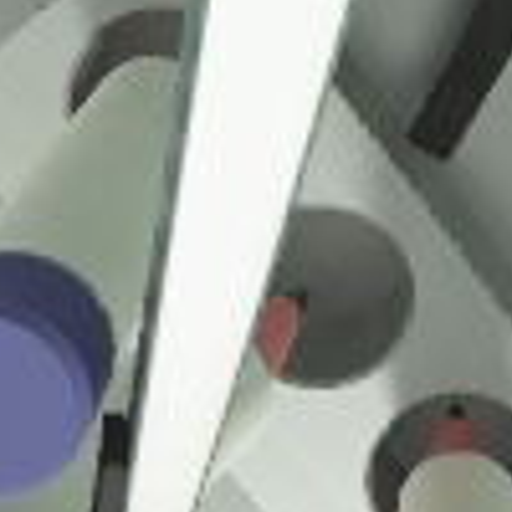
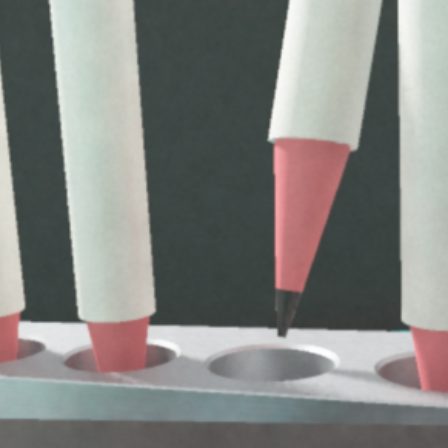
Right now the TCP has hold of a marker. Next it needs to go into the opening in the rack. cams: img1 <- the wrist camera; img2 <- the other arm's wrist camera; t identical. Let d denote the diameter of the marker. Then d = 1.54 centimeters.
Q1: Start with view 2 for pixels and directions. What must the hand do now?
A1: Swing the marker's tail end 11° to the left and 9° nearer to the camera, pivoting on its leading end. Then push it straight in.
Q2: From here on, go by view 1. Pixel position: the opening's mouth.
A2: (317, 297)
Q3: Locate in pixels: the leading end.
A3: (304, 294)
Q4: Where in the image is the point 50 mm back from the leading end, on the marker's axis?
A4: (151, 435)
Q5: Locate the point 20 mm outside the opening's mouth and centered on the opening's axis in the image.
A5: (308, 349)
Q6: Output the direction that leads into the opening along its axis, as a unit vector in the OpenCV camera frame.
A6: [0.17, -0.49, 0.85]
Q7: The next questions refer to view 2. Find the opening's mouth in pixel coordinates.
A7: (270, 361)
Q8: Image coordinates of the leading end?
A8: (281, 337)
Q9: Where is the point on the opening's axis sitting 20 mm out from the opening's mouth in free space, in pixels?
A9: (265, 255)
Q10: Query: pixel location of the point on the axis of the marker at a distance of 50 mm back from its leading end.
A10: (325, 61)
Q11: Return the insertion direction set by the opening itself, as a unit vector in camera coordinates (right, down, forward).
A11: [0.09, 0.98, 0.19]
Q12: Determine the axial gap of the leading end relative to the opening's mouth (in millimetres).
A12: 4.7 mm
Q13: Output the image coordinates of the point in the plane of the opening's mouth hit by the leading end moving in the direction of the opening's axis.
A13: (282, 361)
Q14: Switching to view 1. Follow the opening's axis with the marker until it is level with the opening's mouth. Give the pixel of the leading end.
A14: (306, 283)
